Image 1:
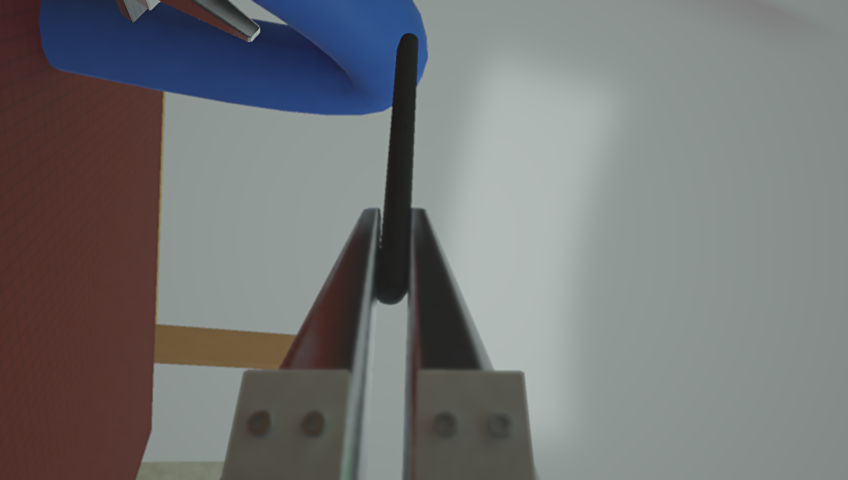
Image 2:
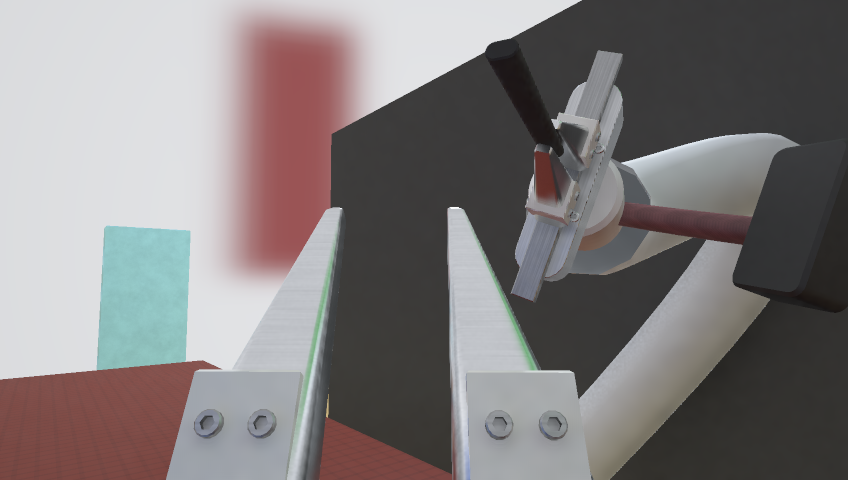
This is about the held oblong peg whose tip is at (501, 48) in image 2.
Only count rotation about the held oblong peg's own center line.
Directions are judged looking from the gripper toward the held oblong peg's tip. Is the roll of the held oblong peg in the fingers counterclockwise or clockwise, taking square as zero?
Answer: clockwise
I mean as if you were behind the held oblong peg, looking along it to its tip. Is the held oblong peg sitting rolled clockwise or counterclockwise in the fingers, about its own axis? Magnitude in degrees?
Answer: 20.5° clockwise
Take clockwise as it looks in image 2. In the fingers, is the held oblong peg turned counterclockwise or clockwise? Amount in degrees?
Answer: 20.5° counterclockwise
